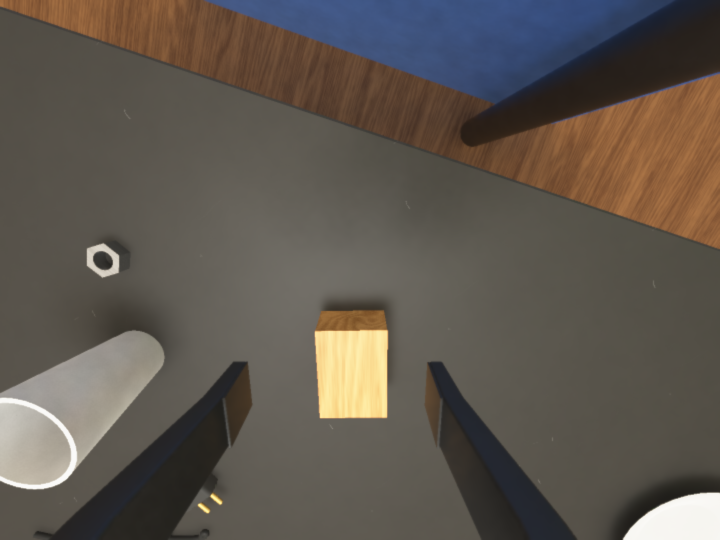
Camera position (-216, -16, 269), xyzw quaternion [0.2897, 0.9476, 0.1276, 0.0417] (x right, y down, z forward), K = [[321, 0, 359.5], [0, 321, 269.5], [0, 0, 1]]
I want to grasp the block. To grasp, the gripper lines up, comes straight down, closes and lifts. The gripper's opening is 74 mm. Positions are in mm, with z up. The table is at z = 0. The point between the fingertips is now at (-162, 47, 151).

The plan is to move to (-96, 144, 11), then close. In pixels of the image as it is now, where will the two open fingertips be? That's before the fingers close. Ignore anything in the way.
(311, 401) and (390, 401)

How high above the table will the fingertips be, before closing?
11 mm

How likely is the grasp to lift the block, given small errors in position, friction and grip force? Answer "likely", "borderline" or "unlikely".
borderline

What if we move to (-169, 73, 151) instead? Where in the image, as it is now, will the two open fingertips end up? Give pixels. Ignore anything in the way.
(302, 417) and (472, 418)

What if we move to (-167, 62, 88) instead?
(307, 334) and (426, 334)

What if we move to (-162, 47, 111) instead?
(274, 338) and (411, 339)

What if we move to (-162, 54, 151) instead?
(261, 396) and (435, 397)
